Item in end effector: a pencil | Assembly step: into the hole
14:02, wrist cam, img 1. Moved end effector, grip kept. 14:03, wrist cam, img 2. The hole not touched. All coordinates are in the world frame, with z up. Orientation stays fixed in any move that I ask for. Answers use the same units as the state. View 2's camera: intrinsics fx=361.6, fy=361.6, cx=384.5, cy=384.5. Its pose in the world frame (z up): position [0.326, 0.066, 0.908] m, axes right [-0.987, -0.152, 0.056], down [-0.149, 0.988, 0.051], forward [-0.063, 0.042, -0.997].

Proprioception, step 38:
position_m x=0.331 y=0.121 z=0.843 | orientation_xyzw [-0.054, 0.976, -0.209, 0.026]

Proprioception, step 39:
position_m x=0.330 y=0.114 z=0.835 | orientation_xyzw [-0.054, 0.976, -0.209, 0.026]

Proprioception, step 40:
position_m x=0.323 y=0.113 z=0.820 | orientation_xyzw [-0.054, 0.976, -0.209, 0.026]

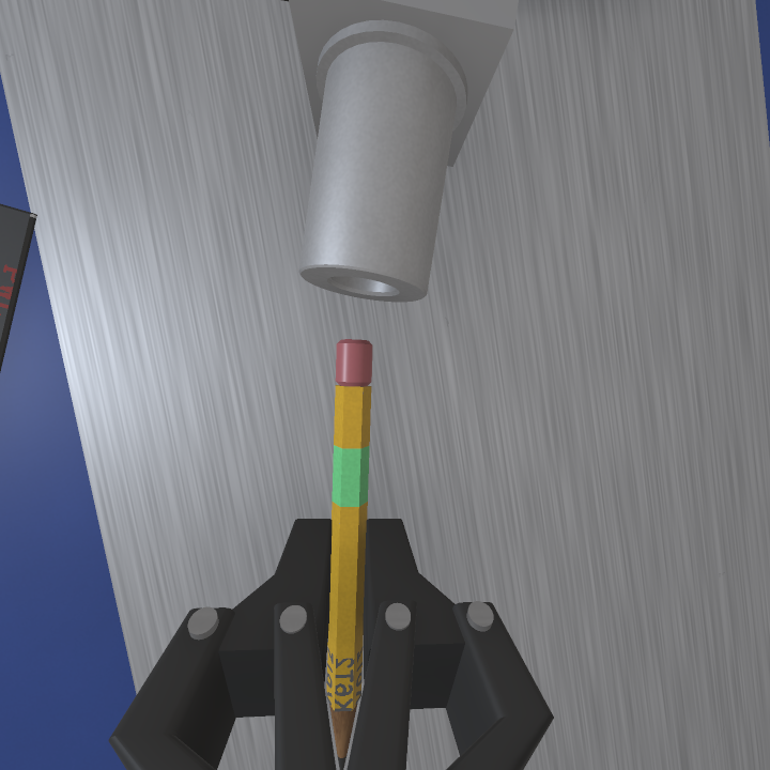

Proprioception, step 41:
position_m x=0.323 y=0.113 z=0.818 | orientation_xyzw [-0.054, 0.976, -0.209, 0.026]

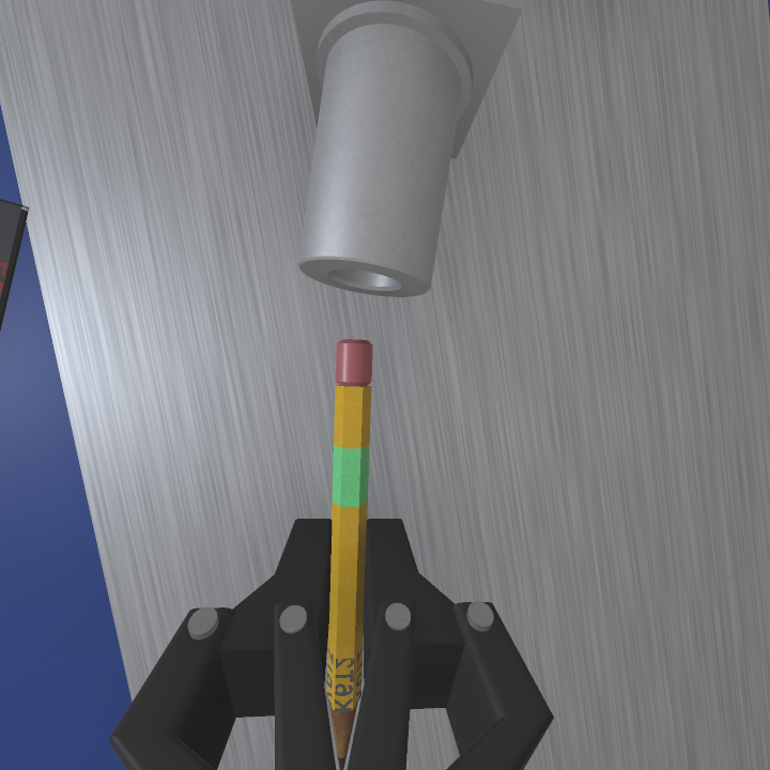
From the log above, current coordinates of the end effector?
x=0.323 y=0.113 z=0.818

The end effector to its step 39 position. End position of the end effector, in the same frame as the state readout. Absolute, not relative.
x=0.330 y=0.114 z=0.835

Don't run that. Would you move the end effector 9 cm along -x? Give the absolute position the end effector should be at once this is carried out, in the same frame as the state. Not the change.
x=0.233 y=0.113 z=0.818
